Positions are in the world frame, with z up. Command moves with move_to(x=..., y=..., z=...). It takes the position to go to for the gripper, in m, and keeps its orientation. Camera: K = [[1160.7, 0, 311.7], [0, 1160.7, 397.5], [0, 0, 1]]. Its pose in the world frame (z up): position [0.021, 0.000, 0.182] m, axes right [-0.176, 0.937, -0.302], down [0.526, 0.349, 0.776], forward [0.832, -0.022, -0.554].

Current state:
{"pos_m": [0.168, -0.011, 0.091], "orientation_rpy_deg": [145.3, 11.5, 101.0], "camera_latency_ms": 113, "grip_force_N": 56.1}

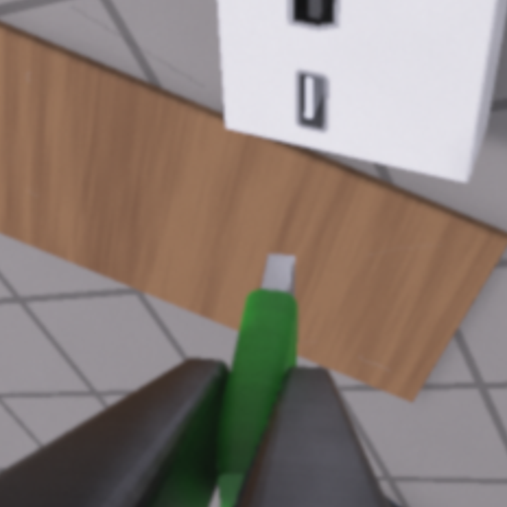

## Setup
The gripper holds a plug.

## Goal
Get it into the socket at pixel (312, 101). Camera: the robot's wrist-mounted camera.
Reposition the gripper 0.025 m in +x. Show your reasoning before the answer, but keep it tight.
Now at [0.168, -0.011, 0.091]
Move by [0.025, 0.000, 0.000]
x: 0.168 + 0.025 = 0.193
y: -0.011 + 0.000 = -0.011
z: 0.091 + 0.000 = 0.091
Answer: move_to(x=0.193, y=-0.011, z=0.091)

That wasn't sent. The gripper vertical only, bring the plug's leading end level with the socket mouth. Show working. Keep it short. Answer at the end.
Now at [0.168, -0.011, 0.091]
Move by [0.000, 0.000, -0.044]
x: 0.168 + 0.000 = 0.168
y: -0.011 + 0.000 = -0.011
z: 0.091 - 0.044 = 0.047
Answer: move_to(x=0.168, y=-0.011, z=0.047)

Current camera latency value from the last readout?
113 ms
